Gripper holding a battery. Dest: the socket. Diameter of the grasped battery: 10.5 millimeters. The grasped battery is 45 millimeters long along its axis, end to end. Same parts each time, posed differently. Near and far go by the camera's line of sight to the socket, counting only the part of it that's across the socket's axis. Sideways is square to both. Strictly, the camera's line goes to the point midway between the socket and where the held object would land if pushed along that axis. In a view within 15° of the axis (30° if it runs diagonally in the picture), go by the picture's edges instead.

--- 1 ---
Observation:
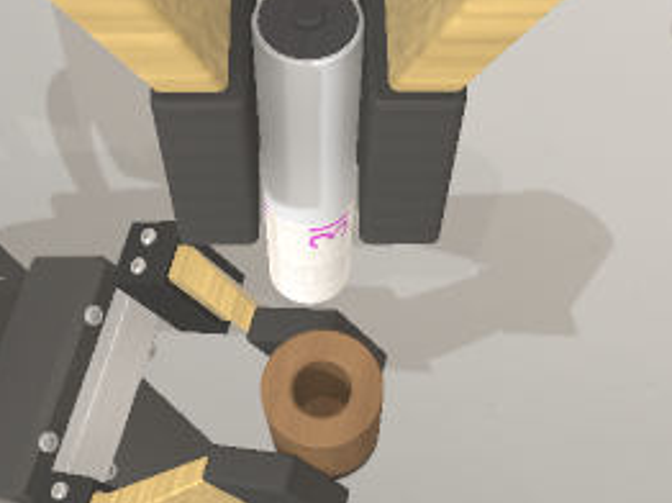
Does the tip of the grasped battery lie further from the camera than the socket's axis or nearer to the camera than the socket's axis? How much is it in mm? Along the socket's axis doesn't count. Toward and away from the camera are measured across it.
nearer, 5 mm
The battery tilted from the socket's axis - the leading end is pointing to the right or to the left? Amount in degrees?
left, 2°
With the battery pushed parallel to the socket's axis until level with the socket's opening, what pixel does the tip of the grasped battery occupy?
[321, 411]
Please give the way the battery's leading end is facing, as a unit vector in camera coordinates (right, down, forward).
[0.00, 0.39, 0.92]

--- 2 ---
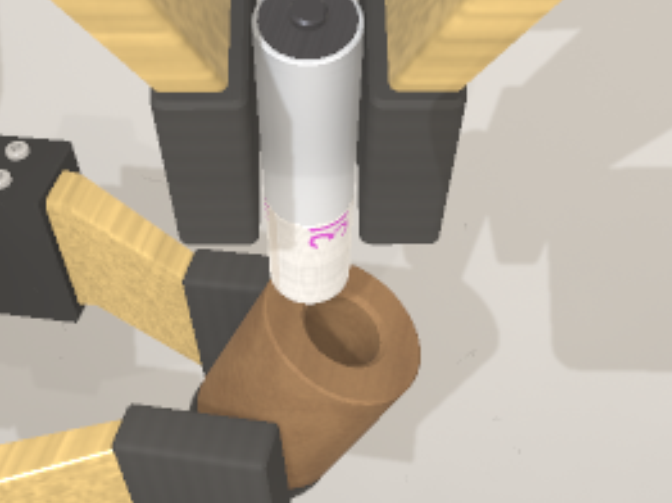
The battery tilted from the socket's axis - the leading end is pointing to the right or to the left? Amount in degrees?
right, 17°
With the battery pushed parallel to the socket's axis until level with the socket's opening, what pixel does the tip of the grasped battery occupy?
[292, 294]
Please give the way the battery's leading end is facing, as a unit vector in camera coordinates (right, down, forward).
[0.00, 0.39, 0.92]

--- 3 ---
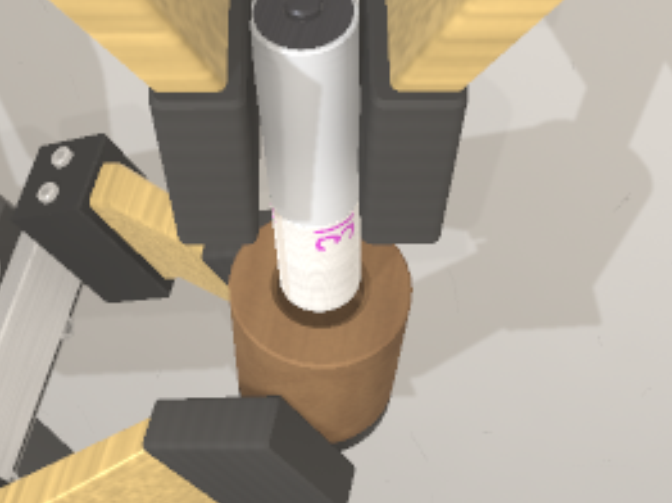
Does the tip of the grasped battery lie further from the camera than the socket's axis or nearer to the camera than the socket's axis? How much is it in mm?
0 mm
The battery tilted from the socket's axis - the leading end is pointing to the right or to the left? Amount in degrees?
right, 4°
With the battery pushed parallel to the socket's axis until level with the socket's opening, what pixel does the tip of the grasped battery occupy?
[320, 281]
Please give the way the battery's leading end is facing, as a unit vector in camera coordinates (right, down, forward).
[0.04, 0.44, 0.90]

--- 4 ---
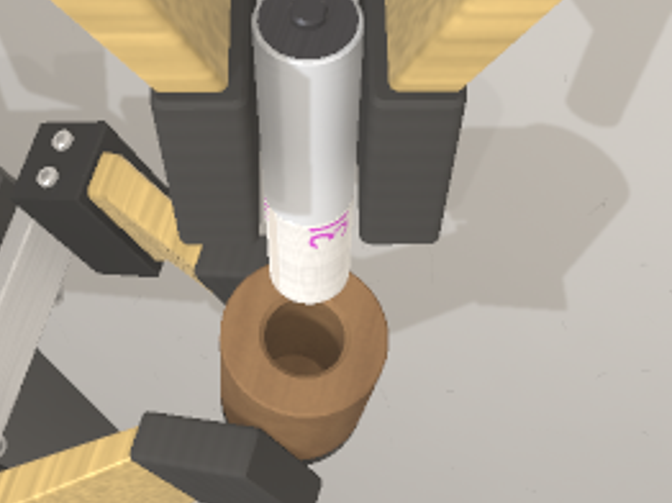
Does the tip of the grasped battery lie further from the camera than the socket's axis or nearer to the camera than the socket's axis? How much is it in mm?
further, 4 mm
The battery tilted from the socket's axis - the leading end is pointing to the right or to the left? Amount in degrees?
right, 6°
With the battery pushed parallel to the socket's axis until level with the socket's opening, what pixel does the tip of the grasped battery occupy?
[302, 306]
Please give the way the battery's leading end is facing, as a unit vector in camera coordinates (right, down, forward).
[0.00, 0.39, 0.92]

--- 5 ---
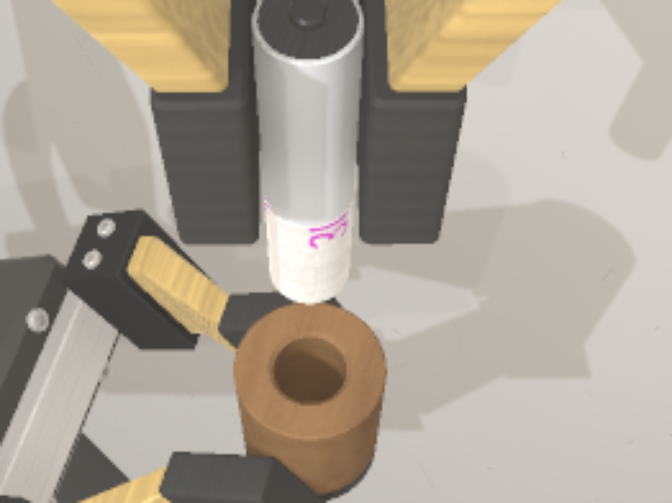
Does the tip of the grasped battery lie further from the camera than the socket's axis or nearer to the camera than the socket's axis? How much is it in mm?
0 mm
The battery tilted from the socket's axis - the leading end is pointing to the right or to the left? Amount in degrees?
0°
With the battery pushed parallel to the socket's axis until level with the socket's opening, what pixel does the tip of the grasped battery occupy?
[310, 367]
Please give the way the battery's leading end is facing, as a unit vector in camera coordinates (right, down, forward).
[0.00, 0.39, 0.92]

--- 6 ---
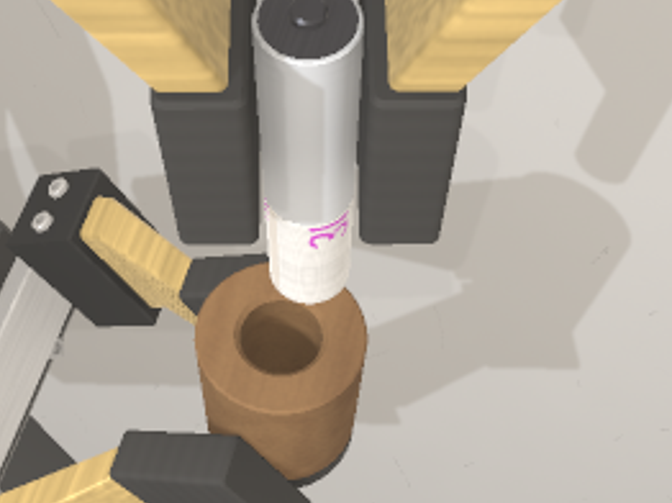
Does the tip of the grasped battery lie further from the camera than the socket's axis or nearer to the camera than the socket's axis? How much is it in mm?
further, 4 mm
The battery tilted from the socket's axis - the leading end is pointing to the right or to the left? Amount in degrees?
right, 2°
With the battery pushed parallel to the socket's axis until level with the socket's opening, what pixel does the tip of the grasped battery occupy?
[307, 310]
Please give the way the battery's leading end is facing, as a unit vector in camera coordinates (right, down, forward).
[0.00, 0.39, 0.92]

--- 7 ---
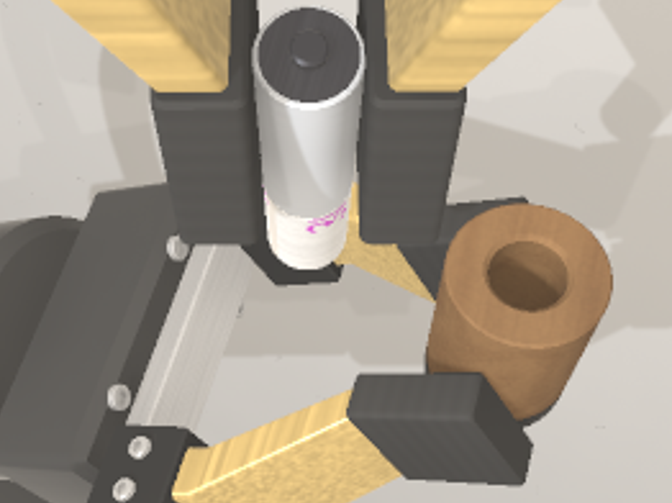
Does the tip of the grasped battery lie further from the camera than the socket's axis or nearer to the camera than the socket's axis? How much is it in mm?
nearer, 7 mm
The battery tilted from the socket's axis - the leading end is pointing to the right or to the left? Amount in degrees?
left, 3°
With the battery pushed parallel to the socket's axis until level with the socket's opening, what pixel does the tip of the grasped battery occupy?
[307, 278]
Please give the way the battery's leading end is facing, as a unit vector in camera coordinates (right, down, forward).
[-0.01, 0.19, 0.98]

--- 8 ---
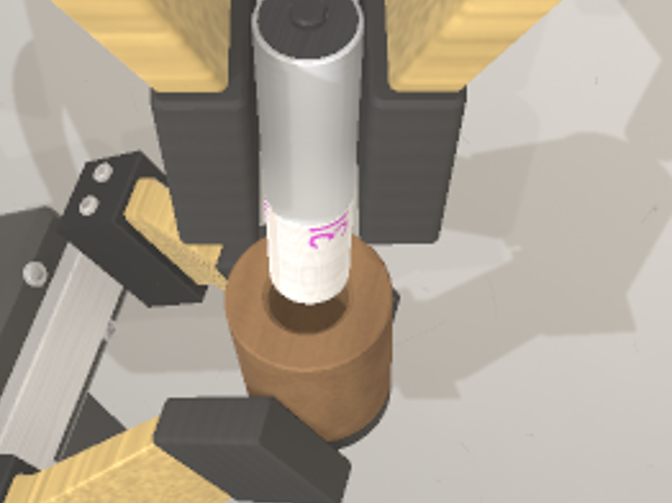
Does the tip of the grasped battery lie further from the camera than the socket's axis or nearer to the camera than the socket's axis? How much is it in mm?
nearer, 3 mm
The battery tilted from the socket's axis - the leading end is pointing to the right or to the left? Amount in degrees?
left, 3°
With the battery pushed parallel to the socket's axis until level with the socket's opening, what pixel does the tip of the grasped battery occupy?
[314, 311]
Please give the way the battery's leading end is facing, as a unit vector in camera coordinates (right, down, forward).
[0.00, 0.39, 0.92]
